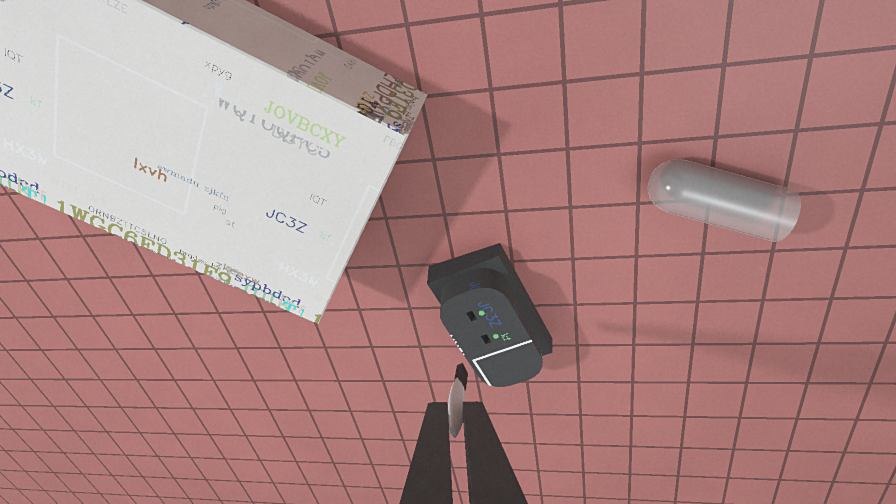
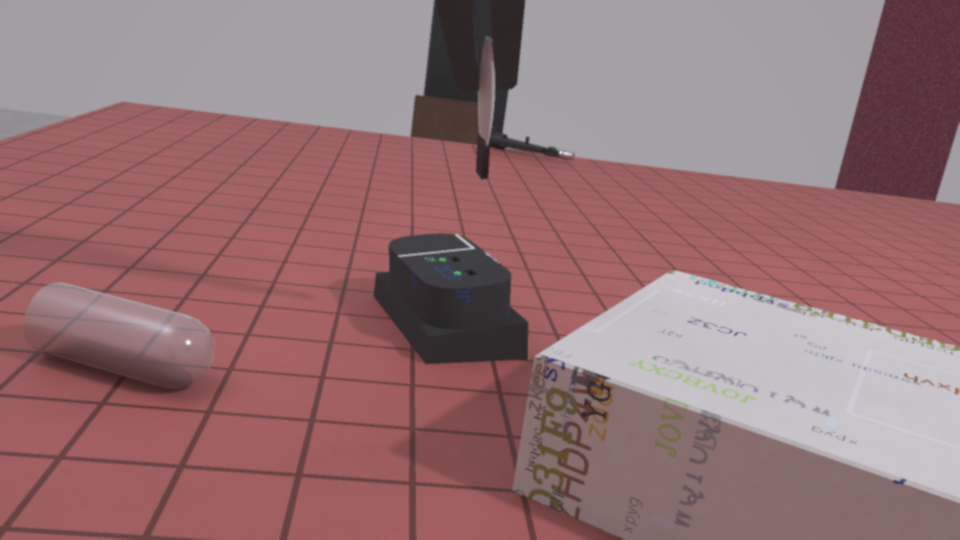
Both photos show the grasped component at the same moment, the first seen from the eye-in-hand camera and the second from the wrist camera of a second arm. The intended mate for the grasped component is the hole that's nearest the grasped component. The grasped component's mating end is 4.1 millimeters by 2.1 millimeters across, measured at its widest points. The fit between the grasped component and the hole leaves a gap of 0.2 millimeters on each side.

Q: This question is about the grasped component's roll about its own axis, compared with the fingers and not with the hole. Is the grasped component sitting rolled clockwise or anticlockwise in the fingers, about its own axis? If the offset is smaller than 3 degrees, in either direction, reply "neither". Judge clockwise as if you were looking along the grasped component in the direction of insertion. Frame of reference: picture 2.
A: anticlockwise

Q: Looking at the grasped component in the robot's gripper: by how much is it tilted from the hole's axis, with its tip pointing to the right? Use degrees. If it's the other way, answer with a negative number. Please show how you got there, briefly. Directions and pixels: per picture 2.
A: Tip at x=482, y=175
30 mm back along its center line: x=487, y=73
If it were straight, that would be at x=484, y=61
The difference has a component of 2.4 px to the right
At about 3.98 px/mm, that's 2.4 / 3.98 = 0.6 mm
Its tail end leans asin(0.6 / 30) = 1° that way, so its tip points to the left
Final answer: -1

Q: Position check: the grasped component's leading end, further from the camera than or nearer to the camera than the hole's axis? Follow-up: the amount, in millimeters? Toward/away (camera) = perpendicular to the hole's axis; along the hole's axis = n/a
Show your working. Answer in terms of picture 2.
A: Picture 2: tip at x=482, y=175, hole at x=470, y=272
Picture 1: tip at x=462, y=368, hole at x=471, y=316
Let g be the gap along the axis, d the offset away from picture 2's camera, and s the offset to the right in picture 2
s ≈ 2.5 mm
In picture 2 it looks 26.3 mm out along the axis: 0.94 g + 0.34 d = 26.3
In picture 1 it looks 16.9 mm out along the axis: 0.64 g + 0.76 d + 0.05 s = 16.9
Solving: g = 28.8 mm, d = -2.1 mm
Final answer: nearer, 2.1 mm

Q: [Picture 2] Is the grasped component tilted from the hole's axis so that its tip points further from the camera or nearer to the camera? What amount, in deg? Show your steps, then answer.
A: If it were straight, the grasped component would be seen about 77° from end-on
It's seen about 56° from end-on
Its tail end leans 77 - 56 = 21° nearer to the camera, so its tip points further from the camera
Final answer: further, 21 degrees
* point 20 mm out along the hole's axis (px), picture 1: x=471, y=354
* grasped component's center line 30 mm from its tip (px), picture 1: x=455, y=414
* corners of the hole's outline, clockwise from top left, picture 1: x=465, y=312, x=471, y=310, x=477, y=319, x=471, y=321
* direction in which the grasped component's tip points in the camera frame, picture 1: [0.09, -0.22, 0.97]
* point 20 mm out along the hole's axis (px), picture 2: x=472, y=204
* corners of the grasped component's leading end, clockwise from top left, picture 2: x=475, y=172, x=482, y=170, x=488, y=178, x=481, y=180
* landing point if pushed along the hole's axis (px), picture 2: x=479, y=275
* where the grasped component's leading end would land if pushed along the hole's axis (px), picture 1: x=464, y=311

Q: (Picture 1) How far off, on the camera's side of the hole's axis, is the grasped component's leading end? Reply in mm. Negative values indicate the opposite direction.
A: +2.0

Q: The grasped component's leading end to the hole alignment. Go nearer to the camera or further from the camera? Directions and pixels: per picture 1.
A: further
